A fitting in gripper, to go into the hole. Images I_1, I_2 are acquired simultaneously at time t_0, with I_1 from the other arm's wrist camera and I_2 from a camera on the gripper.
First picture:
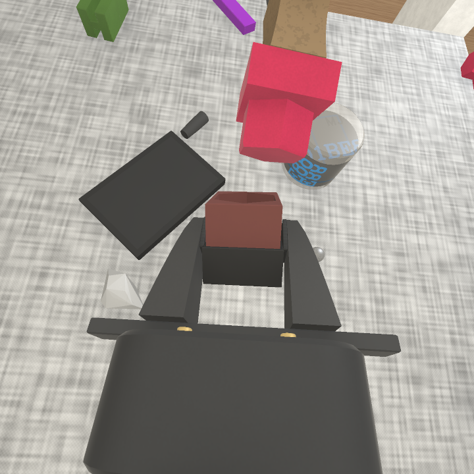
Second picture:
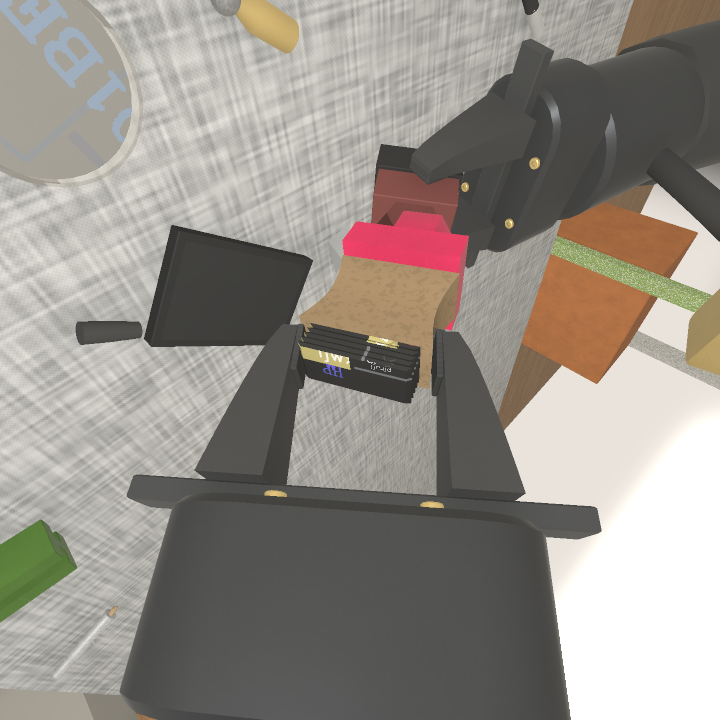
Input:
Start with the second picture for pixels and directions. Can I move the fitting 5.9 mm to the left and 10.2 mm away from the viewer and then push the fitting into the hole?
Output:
Not yet. Tilt the fitting's back end 12 degrees to the right and 8 degrees away from the viewer, pivoting on its tip. Roll it 9 degrees clockwise, as seen from its back end. Then make that move, and slide it straight in.
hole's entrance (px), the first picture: (245, 197)
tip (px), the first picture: (270, 155)
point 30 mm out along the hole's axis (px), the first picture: (246, 128)
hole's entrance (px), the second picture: (409, 230)
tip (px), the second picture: (422, 241)
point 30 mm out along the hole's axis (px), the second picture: (403, 278)
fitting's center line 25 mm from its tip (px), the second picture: (403, 277)
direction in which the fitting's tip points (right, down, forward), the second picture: [0.37, -0.70, 0.61]
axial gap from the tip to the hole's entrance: 18.8 mm
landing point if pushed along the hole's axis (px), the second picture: (425, 212)
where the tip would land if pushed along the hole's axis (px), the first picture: (268, 199)

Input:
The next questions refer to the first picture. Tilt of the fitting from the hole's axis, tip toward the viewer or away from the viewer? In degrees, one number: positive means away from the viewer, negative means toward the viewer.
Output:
-13

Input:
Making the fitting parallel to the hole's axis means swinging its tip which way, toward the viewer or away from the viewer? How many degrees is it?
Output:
away, 13 degrees
